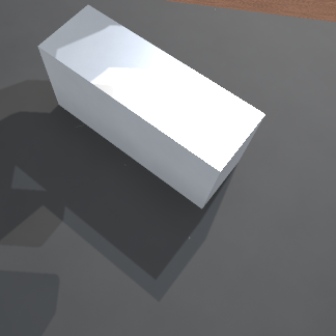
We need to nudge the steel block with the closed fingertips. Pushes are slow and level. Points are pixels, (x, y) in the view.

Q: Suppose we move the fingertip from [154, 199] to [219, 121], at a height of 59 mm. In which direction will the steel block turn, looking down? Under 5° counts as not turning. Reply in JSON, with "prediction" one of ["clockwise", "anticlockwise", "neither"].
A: {"prediction": "anticlockwise"}
